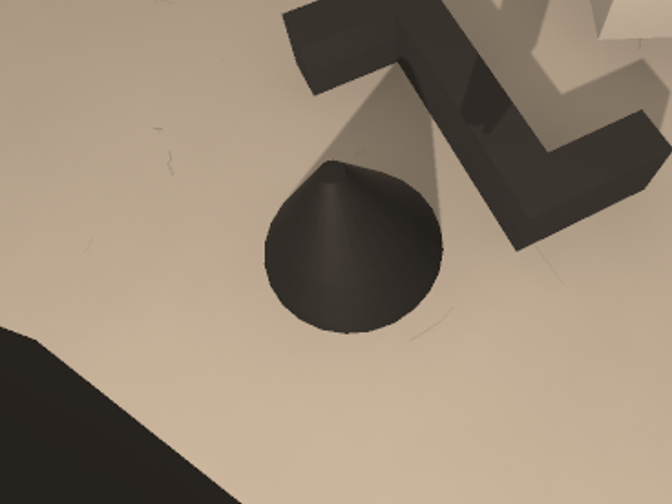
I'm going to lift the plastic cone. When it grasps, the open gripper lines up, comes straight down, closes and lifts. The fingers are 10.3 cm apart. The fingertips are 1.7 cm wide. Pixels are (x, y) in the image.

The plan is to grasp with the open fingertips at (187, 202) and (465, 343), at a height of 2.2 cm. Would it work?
No
